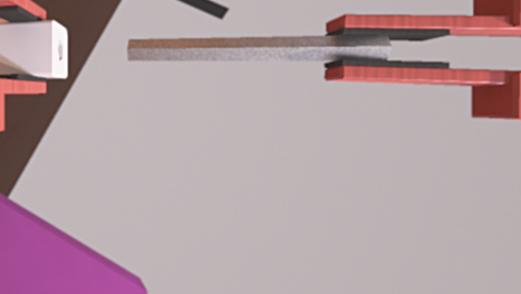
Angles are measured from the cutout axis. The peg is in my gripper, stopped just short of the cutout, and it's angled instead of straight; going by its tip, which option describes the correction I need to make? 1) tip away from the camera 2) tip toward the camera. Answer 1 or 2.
2
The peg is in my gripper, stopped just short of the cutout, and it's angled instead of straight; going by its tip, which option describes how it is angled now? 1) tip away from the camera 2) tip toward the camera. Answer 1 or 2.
1
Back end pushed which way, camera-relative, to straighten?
Away from the camera.
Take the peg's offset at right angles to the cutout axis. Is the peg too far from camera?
Yes
